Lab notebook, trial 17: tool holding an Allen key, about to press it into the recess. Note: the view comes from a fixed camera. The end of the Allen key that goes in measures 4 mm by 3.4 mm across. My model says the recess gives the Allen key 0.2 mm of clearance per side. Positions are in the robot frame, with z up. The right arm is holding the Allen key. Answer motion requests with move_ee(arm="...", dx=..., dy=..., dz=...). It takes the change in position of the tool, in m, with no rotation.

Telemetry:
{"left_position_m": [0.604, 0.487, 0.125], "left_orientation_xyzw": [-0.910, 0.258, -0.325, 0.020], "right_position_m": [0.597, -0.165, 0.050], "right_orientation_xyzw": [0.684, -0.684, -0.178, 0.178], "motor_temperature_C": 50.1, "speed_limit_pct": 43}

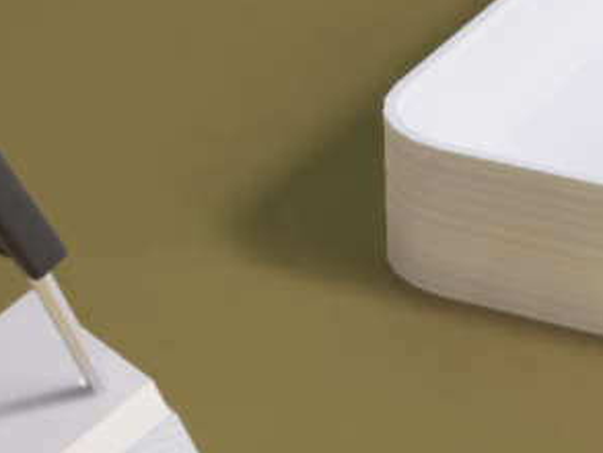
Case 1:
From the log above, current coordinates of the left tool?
[0.604, 0.487, 0.125]
